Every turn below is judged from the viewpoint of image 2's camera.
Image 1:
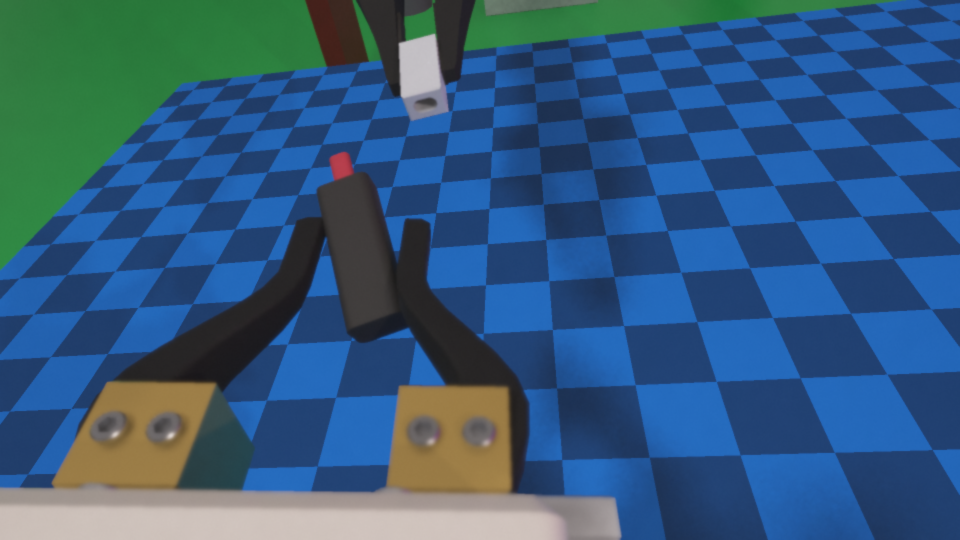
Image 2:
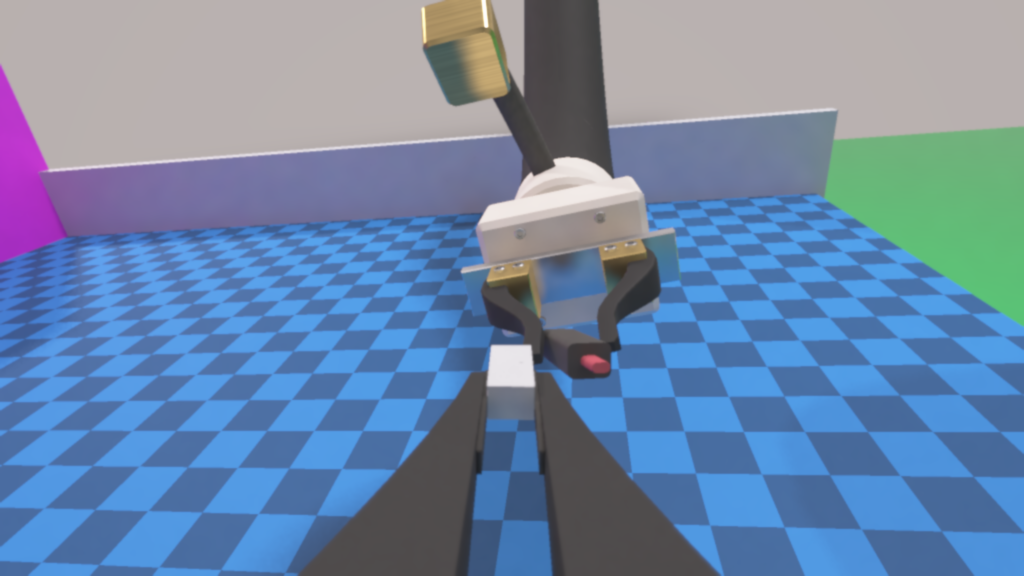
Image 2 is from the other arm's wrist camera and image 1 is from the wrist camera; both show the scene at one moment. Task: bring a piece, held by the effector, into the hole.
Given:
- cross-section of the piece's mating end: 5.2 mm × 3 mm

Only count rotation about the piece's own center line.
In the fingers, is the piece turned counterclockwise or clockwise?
Clockwise
